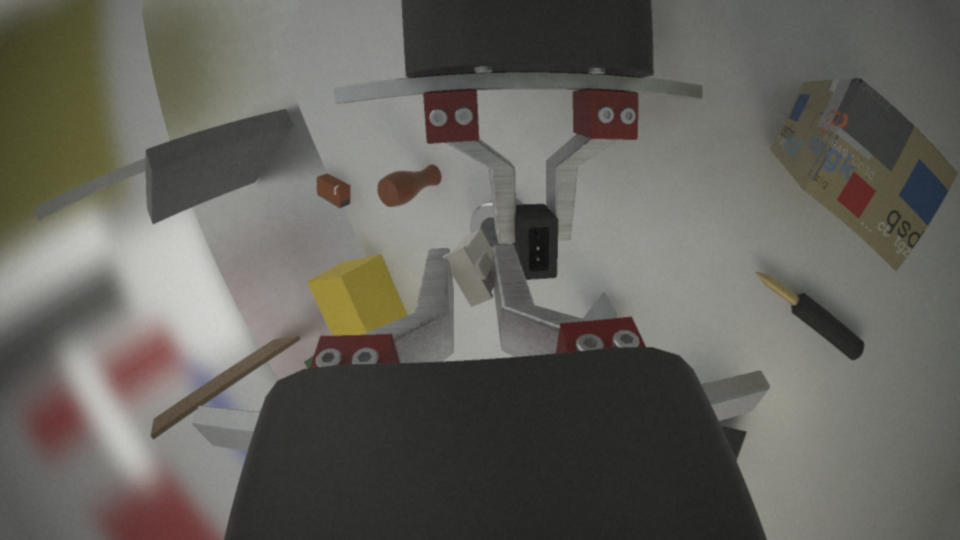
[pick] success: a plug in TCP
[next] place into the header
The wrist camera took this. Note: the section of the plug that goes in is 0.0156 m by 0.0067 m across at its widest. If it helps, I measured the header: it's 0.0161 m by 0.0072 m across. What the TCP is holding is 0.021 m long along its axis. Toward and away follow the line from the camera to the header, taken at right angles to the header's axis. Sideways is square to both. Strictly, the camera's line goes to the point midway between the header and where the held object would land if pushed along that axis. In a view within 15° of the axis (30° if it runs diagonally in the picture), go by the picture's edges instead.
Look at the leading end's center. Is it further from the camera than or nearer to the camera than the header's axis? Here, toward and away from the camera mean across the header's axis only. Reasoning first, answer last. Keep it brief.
Leading end at (483,252), header at (539,249)
Gap along the axis ≈ 2.7 mm
Pushed straight in, it lands at (483,250)
Its miss has a component of 18.4 px nearer to the camera
Scale that way ≈ 2.73 px/mm
Offset = 18.4 / 2.73 = 6.7 mm
=> Nearer

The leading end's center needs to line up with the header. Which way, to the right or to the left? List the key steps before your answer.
Leading end at (483,252), header at (539,249)
Gap along the axis ≈ 2.7 mm
Pushed straight in, it lands at (483,250)
Its miss has a component of 52.8 px to the left
Scale that way ≈ 2.91 px/mm
Offset = 52.8 / 2.91 = 18.1 mm
=> Right

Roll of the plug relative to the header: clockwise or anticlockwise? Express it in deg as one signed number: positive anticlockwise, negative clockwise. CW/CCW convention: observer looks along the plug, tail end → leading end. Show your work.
Across its leading end, its midline runs from (472,232) to (494,272)
Matched to the header, that would run from (482,230) to (484,274)
So it's rolled about 26° anticlockwise
=> 26

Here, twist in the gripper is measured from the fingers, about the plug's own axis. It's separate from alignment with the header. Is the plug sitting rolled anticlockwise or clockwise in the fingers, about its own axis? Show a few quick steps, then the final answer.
Across its leading end, its midline runs from (472,232) to (494,272)
Square in the fingers, that would run from (482,230) to (484,274)
So it's rolled about 26° anticlockwise
=> Anticlockwise

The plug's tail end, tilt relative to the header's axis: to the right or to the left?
Left
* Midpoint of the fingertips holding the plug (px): (472,268)
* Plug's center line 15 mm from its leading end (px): (472,270)
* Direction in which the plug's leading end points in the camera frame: [0.23, -0.38, 0.90]
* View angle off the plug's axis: 24 degrees
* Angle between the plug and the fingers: 21 degrees
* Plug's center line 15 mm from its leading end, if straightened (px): (485,269)
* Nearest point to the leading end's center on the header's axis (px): (540,252)
